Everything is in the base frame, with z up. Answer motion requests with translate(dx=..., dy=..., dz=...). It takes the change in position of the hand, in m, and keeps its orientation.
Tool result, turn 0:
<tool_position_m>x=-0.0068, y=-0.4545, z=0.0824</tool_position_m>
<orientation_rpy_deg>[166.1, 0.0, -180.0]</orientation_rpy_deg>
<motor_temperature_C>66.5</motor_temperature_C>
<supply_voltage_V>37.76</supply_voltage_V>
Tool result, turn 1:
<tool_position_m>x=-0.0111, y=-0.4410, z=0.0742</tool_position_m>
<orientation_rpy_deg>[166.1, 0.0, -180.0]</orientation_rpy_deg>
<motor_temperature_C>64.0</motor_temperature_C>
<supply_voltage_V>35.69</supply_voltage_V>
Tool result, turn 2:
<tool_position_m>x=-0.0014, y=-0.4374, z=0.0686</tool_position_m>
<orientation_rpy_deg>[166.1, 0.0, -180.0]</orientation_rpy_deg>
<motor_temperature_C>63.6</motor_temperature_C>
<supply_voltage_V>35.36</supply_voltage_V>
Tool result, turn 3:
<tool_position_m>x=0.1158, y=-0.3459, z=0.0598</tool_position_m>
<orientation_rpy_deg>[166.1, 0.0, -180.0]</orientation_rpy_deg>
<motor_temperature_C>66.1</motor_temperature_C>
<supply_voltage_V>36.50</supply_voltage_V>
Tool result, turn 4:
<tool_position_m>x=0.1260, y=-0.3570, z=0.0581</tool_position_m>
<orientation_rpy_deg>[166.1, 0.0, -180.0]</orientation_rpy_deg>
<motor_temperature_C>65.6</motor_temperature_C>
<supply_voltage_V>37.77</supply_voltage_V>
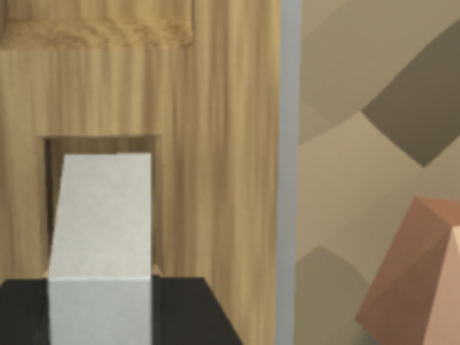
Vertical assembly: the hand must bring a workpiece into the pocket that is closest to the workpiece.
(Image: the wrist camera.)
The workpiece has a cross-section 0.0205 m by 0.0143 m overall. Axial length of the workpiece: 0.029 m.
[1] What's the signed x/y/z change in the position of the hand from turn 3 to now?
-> x=0.0102, y=-0.0111, z=-0.0017
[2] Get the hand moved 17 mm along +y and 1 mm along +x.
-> translate(dx=0.0010, dy=0.0170, dz=0.0000)
